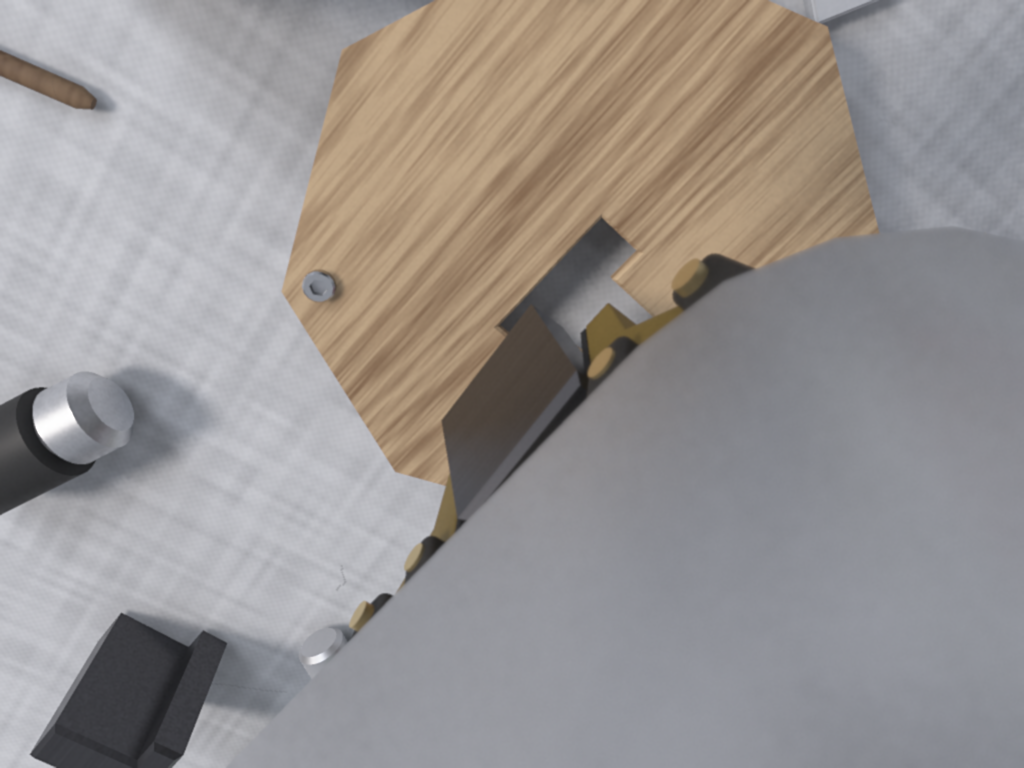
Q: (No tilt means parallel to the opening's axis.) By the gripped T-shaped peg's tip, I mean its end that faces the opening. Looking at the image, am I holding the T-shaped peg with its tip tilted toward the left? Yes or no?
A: Yes
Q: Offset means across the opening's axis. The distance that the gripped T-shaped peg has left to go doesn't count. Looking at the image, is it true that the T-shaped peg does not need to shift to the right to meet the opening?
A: No
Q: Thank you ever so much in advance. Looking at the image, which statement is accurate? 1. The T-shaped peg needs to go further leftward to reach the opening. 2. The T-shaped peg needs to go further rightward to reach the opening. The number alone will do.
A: 2
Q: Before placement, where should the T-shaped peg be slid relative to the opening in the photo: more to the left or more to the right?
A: It should be slid more to the right.
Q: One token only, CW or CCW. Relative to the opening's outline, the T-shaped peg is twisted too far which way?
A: CCW
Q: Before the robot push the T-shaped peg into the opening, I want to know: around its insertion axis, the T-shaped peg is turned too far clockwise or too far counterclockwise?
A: Too far counterclockwise
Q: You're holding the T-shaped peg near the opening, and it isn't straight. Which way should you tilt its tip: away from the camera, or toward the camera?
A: toward
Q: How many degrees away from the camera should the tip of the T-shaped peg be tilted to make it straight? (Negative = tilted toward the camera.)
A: -2°
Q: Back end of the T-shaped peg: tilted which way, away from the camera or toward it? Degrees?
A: Toward the camera, 2°
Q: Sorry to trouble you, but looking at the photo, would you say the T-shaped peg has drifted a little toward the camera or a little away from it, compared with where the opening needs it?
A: away
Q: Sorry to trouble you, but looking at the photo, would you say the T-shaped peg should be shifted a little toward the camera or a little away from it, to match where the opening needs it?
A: toward
